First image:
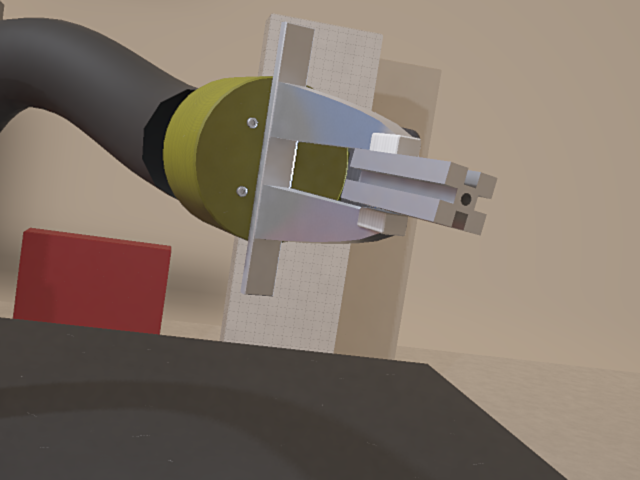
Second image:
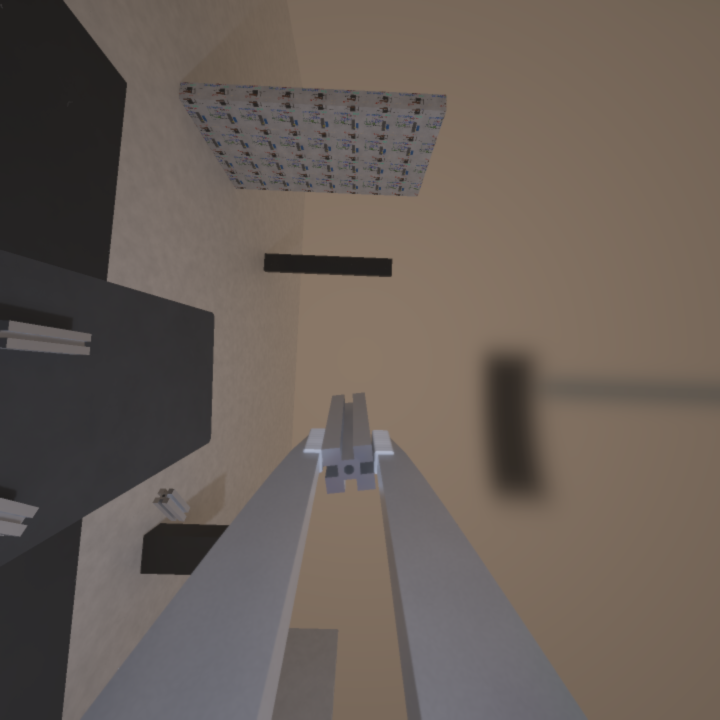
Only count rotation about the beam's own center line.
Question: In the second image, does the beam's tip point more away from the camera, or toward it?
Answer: Away
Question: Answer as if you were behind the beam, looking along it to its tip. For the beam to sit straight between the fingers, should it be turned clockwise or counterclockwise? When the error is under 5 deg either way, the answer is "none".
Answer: Clockwise
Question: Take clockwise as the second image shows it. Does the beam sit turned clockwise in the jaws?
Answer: No
